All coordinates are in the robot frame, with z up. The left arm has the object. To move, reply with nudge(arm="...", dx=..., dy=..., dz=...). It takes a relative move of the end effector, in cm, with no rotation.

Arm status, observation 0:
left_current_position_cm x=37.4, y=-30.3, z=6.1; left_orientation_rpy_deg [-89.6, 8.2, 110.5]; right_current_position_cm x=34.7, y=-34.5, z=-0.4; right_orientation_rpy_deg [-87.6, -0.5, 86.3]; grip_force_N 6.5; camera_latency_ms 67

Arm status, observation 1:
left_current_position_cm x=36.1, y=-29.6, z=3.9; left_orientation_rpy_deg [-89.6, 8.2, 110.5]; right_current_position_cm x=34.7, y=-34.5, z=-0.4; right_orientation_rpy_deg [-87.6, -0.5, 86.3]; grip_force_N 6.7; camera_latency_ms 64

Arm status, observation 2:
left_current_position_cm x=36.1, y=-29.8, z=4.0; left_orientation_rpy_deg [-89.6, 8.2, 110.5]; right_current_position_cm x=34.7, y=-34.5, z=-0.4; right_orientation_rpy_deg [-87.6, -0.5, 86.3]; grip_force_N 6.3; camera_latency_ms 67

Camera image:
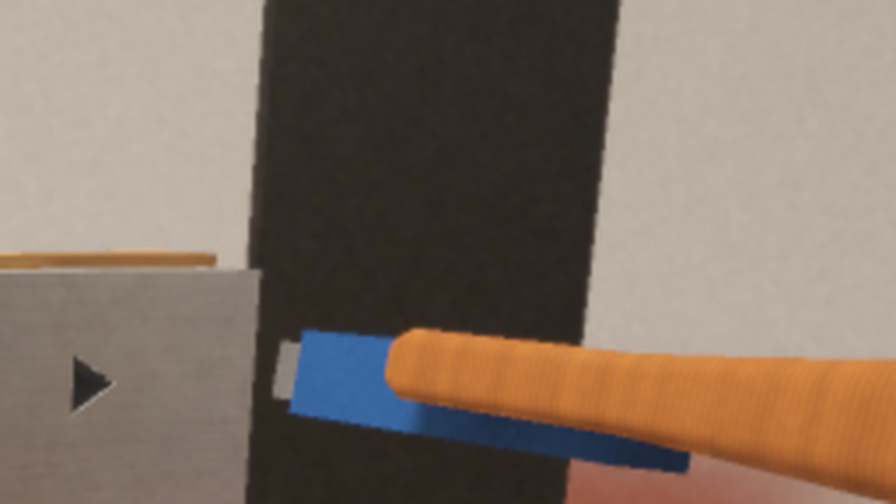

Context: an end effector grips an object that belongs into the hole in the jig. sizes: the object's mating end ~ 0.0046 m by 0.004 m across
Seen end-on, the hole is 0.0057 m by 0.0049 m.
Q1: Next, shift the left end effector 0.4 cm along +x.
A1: nudge(arm="left", dx=0.4, dy=0.0, dz=0.0)
